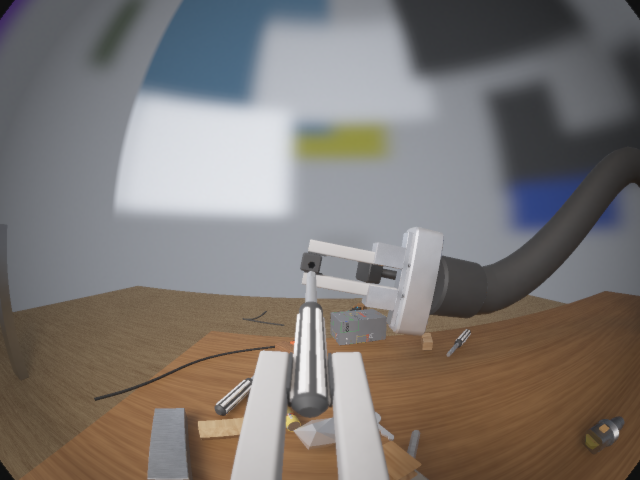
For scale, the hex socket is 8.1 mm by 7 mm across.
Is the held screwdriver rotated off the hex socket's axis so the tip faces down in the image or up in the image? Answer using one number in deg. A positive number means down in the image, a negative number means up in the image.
-20
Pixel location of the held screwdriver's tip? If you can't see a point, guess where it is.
(311, 274)
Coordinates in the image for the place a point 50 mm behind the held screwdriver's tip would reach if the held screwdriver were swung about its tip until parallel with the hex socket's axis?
(314, 283)
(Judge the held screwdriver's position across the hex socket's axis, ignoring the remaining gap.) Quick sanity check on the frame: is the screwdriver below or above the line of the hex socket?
Below
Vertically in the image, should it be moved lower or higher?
Higher
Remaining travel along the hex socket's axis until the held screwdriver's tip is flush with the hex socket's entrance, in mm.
Can't tell exactly from nearly end-on: probably 41 to 67 mm. A side view would help.
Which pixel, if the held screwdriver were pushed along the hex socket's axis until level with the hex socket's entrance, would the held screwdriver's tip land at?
(309, 268)
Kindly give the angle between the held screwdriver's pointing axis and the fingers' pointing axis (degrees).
0°
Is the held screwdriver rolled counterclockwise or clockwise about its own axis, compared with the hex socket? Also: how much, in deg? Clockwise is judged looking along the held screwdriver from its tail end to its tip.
Can't tell exactly from this view: probably between 22° clockwise and 11° counterclockwise. A closer look or another angle would help.
